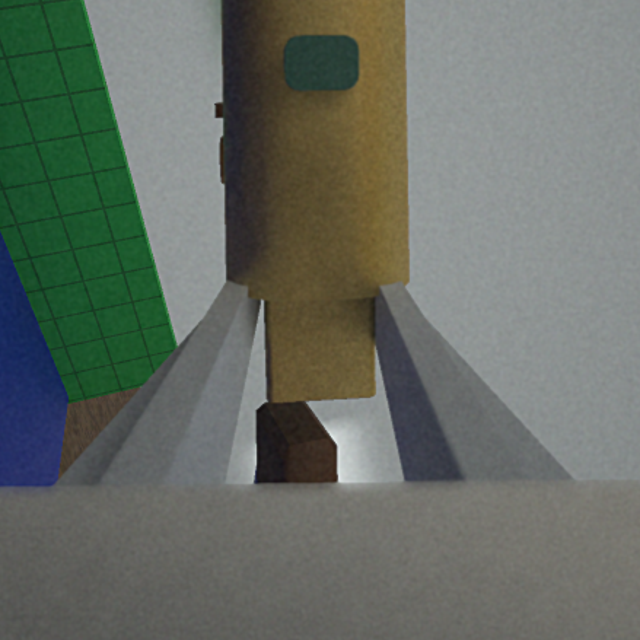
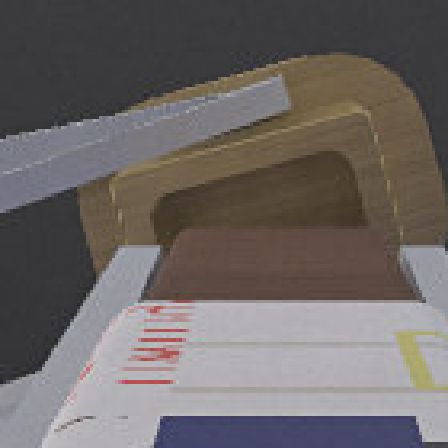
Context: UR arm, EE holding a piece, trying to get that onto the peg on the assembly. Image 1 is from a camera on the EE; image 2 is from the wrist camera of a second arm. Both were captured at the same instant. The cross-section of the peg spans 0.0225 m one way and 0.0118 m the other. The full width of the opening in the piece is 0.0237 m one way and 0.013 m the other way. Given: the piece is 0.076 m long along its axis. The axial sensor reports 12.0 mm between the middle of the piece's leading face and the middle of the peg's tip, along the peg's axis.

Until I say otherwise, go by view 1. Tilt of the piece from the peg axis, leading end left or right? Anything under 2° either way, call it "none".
none

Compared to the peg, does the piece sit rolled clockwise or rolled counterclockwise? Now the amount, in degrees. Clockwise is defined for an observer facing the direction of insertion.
15.1° clockwise

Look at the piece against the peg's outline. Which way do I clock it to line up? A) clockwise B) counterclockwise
B

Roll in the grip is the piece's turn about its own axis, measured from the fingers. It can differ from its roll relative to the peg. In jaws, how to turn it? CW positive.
+4.4°

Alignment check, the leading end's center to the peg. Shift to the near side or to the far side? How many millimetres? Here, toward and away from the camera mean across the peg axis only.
1.0 mm to the far side

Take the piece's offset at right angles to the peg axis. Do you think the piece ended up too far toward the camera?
Yes

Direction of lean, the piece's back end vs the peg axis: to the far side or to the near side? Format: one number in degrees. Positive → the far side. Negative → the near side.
-0.2
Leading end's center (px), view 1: (315, 365)
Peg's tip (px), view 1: (294, 419)
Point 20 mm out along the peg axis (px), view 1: (293, 325)
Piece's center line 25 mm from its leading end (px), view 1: (313, 244)
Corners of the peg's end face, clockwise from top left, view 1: (264, 402), (298, 396), (327, 437), (289, 445)
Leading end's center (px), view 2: (260, 227)
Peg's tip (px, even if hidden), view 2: (281, 280)
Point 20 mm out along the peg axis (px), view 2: (281, 250)
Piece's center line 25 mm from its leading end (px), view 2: (263, 201)
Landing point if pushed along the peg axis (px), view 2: (259, 244)
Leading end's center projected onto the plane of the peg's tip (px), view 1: (315, 421)
